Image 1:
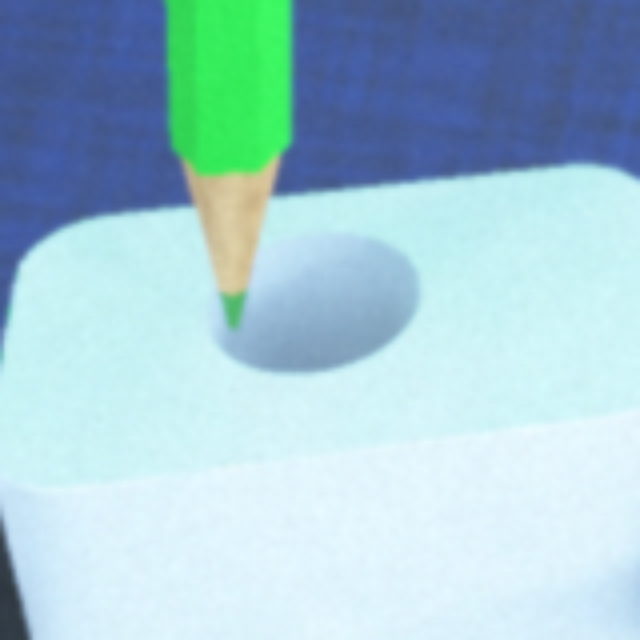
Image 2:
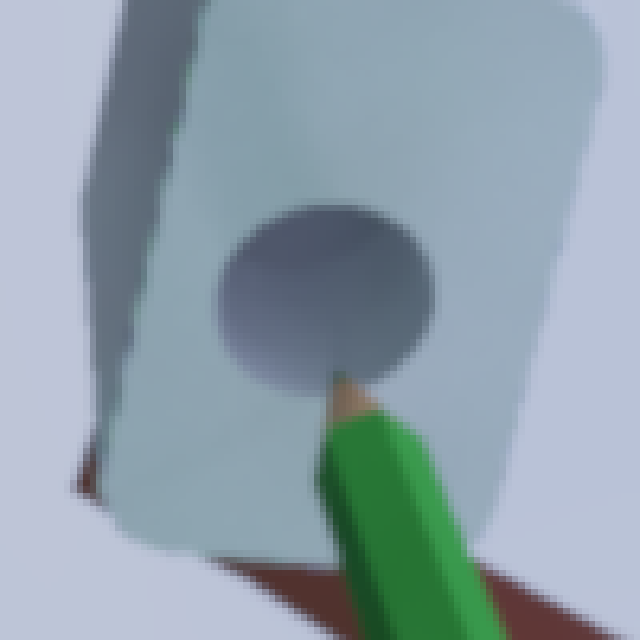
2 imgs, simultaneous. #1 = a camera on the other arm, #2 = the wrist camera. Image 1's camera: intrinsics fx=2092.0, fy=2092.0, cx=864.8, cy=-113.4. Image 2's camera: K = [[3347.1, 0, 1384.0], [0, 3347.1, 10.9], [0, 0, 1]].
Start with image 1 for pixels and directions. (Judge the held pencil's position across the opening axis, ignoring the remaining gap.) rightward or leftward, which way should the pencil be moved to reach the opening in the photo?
rightward

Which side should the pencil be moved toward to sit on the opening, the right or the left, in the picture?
right

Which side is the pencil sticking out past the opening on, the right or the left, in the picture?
left

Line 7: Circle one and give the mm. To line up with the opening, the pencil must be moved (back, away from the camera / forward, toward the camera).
Back, away from the camera, 1.4 mm

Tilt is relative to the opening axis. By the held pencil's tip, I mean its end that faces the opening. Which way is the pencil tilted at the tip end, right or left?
Left
